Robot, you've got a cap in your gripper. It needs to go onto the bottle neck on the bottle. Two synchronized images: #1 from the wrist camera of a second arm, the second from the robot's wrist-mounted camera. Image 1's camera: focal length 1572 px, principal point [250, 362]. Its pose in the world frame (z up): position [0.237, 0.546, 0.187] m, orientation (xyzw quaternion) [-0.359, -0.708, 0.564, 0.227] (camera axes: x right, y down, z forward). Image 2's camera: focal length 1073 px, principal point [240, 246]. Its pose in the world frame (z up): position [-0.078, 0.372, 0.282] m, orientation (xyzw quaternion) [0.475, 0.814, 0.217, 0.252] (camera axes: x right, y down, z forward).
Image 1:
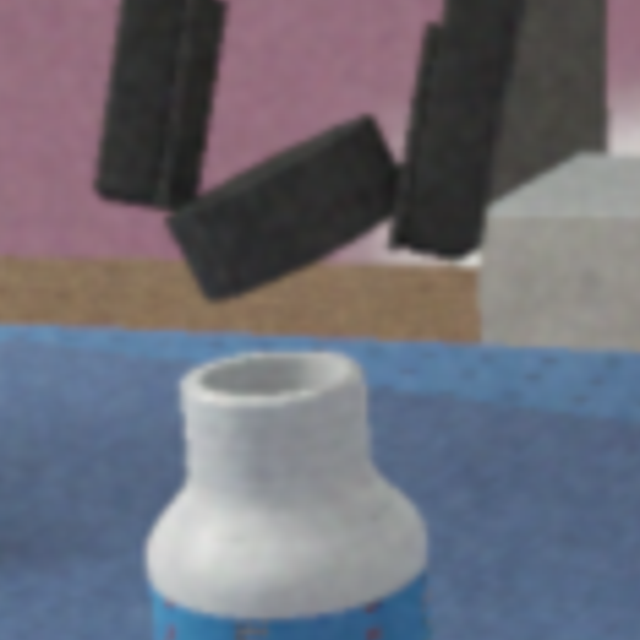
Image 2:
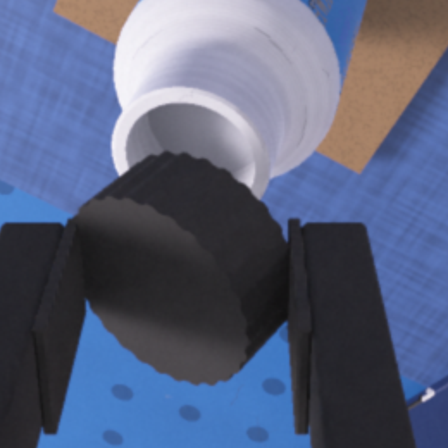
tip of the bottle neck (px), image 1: [272, 374]
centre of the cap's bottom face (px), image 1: [309, 248]
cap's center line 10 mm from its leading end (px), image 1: [281, 194]
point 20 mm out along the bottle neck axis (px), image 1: [263, 260]
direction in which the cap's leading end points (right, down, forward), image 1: [0.46, 0.87, 0.18]
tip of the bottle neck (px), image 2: [189, 161]
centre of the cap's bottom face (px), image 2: [206, 246]
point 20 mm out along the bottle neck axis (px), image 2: [161, 221]
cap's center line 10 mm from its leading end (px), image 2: [172, 278]
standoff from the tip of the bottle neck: 22.3 mm
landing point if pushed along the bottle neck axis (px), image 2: [233, 177]
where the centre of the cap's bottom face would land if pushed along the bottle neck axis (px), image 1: [318, 378]
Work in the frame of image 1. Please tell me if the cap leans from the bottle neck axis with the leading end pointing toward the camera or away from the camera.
toward
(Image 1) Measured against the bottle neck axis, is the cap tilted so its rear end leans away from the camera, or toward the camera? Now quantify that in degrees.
3.2° away
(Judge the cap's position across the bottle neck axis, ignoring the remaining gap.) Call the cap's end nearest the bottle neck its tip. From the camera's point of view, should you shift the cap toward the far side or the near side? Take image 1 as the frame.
The far side
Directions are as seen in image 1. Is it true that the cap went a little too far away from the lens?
No
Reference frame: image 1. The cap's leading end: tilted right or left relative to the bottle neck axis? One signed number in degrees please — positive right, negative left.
22.4
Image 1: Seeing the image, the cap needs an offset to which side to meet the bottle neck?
The left
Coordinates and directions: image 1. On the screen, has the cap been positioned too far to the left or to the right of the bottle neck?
It has been positioned too far to the right.
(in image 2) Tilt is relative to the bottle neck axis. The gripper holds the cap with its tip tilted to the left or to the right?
The tip is tilted to the right.
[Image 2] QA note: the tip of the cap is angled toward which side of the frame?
Right
